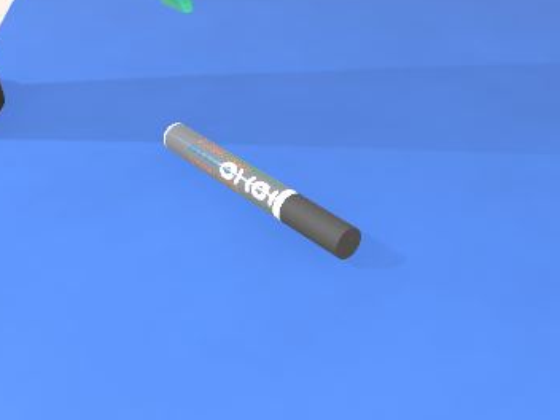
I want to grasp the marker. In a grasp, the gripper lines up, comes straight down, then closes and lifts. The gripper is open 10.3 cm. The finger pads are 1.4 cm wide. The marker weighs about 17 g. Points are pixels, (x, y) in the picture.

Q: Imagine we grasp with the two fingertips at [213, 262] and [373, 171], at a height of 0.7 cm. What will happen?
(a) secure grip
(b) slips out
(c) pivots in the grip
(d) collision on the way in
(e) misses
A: a
